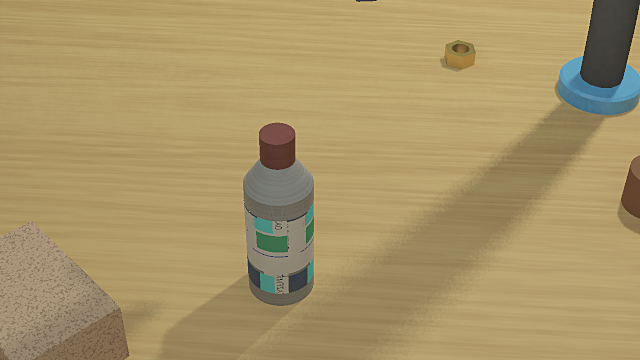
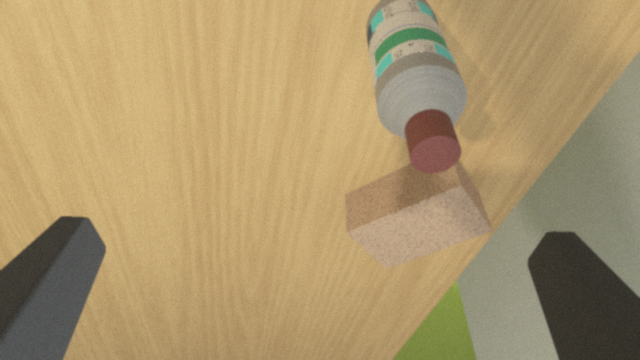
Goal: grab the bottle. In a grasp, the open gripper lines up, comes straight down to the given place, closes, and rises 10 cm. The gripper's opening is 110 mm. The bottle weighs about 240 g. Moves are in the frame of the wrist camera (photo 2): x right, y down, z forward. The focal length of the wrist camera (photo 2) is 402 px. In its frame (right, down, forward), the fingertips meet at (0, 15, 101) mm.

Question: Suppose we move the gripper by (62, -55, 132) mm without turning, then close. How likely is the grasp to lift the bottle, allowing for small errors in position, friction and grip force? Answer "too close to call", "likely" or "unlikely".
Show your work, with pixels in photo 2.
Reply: Open fingertips: (330, 107) and (520, 113)
Their height above the table: 138 mm
Way in: clear.
The fingers overlap it by 25 mm from their tips.
Width at the pads: 26 mm
Once gripped, the pads press on it about 15° from head-on.
Weight: about 240 g
Center of mass: (411, 68), 10 mm horizontally from the middle of where it's gripped
The pads can hold that.
Answer: likely
